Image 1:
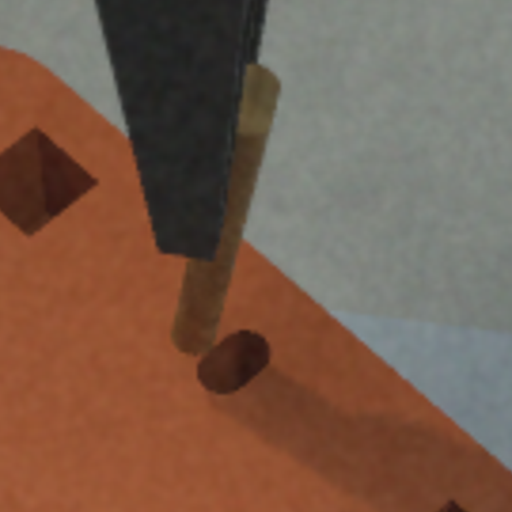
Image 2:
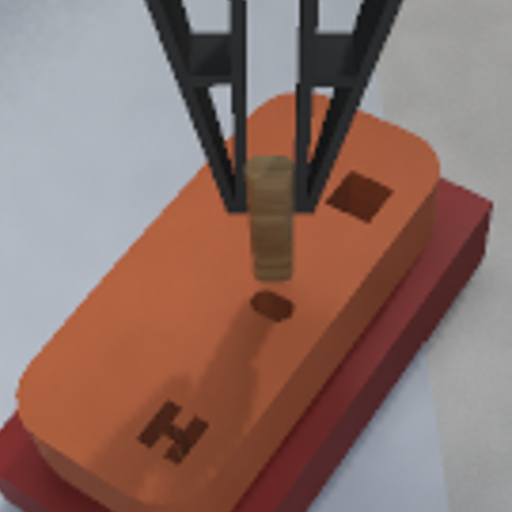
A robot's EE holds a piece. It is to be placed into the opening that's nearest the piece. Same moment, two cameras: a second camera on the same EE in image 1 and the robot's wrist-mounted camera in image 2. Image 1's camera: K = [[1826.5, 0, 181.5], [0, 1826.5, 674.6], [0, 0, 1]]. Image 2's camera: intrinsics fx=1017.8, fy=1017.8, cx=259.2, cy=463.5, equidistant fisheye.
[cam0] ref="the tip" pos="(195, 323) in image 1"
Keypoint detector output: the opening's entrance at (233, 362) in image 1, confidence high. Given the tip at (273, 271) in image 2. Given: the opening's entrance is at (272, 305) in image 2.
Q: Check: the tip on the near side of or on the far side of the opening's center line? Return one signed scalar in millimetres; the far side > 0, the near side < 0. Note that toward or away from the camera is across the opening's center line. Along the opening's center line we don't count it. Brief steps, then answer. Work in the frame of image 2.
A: Image 2: tip at (273, 271), opening at (272, 305)
Image 1: tip at (195, 323), opening at (233, 362)
Let g be the gap along the axis, d the offset away from image 2's camera, and s the offset to the right in image 2
s ≈ 0.9 mm
In image 2 it looks 5.8 mm out along the axis: 0.56 g + 0.83 d = 5.8
In image 1 it looks -3.7 mm across the axis (right is positive): -1.0 d + 0.07 s = -3.7
Solving: g = 4.8 mm, d = 3.8 mm
So: 3.8
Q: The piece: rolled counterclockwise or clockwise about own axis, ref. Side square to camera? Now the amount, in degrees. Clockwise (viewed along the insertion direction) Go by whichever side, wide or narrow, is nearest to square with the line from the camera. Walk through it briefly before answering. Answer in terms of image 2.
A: Across its tip, its midline runs from (252, 271) to (293, 271)
Square to the camera, that would run from (252, 272) to (293, 270)
So it's rolled about 1° clockwise
So: 1° clockwise
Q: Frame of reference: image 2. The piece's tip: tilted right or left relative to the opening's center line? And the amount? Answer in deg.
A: 2° left
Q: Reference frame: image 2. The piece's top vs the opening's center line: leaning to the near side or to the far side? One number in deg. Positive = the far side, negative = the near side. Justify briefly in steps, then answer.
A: Tip at (273, 271)
30 mm back along its center line: (269, 173)
If it were straight, that would be at (259, 153)
The difference has a component of 19.4 px to the near side
At about 4.99 px/mm, that's 19.4 / 4.99 = 3.9 mm
Its top leans asin(3.9 / 30) = 7° that way, so its tip points to the far side
So: -7
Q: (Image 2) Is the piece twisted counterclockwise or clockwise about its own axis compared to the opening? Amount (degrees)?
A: 35° counterclockwise
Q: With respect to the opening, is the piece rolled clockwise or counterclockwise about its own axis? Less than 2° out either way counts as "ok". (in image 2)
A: counterclockwise
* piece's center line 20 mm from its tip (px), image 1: (228, 192)
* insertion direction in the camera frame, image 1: [0.00, 0.36, 0.93]
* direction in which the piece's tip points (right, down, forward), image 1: [-0.13, 0.38, 0.92]
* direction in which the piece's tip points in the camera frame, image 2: [0.03, 0.31, 0.95]
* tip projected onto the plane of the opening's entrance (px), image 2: (275, 287)
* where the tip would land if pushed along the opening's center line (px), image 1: (195, 350)
